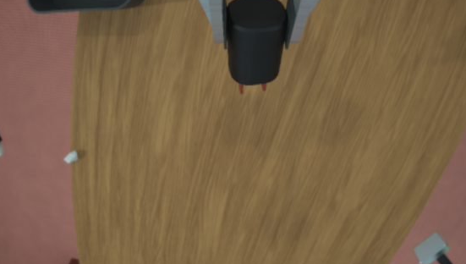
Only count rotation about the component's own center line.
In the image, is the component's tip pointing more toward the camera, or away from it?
Away
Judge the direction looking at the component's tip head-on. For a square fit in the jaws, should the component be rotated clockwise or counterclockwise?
Counterclockwise
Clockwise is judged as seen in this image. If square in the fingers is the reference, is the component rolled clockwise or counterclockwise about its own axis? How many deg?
9° counterclockwise
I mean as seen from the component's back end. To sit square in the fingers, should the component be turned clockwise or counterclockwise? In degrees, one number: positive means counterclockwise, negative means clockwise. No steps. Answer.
-9
